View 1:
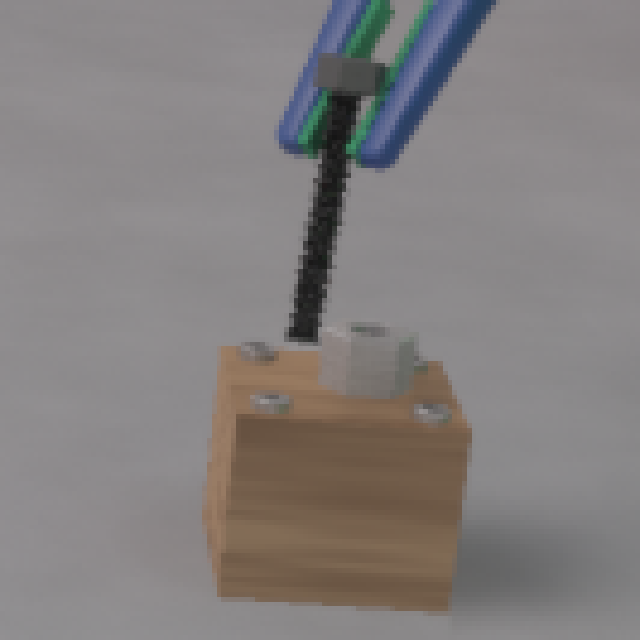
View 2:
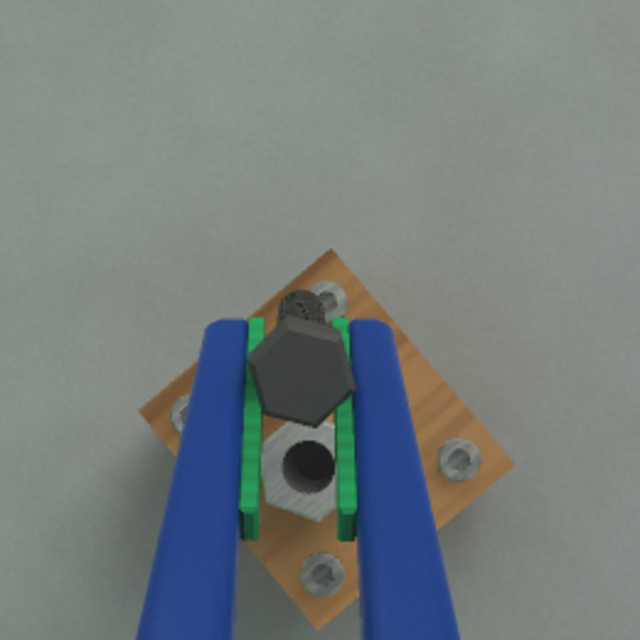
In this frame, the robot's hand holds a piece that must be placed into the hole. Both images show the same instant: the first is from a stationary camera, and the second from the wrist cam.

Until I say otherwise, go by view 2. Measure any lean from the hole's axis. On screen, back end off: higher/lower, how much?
Lower, 12°

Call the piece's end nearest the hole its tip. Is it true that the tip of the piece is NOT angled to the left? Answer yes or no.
no

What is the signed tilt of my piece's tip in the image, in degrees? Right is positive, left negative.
-3°

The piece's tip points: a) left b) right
a

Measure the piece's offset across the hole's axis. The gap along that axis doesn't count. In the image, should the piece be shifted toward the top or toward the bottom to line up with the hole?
Toward the bottom

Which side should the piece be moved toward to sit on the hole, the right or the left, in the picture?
right
